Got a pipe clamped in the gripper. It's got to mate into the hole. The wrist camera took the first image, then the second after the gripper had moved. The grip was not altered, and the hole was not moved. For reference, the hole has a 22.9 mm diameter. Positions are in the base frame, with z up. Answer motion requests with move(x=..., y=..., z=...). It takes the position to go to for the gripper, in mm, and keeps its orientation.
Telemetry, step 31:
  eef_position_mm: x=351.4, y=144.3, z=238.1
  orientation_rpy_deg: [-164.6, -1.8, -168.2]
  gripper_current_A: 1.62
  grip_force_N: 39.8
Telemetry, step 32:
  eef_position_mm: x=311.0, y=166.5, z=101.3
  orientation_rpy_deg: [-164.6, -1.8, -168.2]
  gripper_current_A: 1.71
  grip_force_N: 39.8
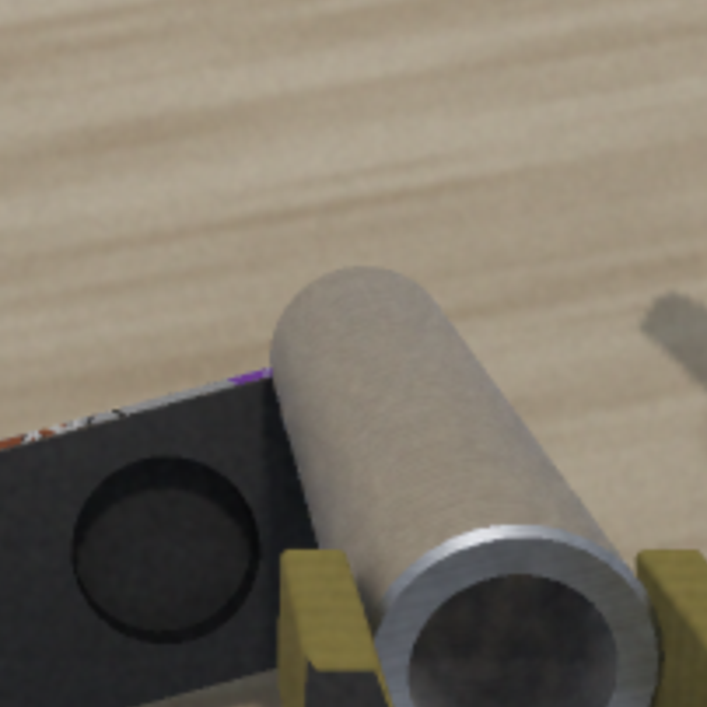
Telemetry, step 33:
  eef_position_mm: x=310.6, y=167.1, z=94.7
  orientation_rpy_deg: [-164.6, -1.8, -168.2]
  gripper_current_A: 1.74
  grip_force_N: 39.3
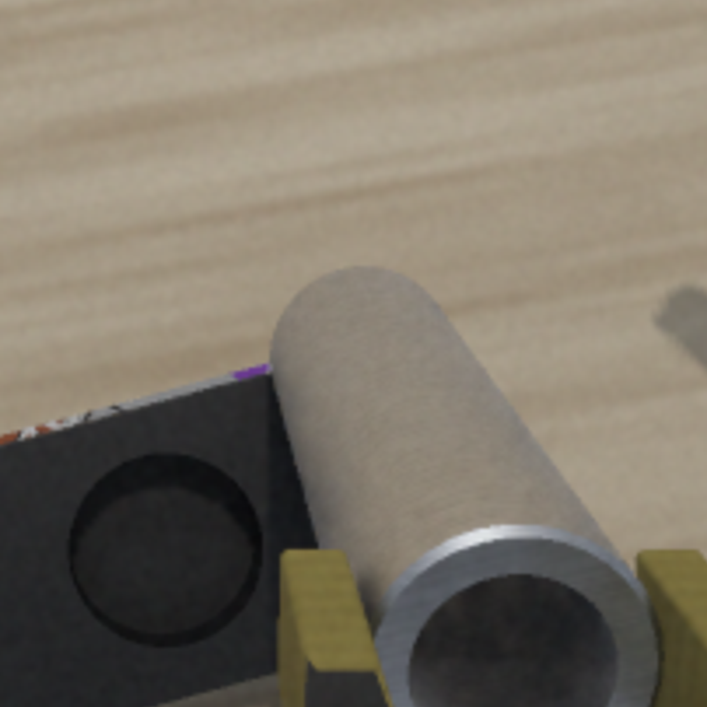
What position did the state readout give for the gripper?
x=310.6, y=167.1, z=94.7

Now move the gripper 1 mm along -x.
move(x=309.6, y=167.1, z=94.7)

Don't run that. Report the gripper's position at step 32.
x=311.0, y=166.5, z=101.3

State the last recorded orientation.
[-164.6, -1.8, -168.2]
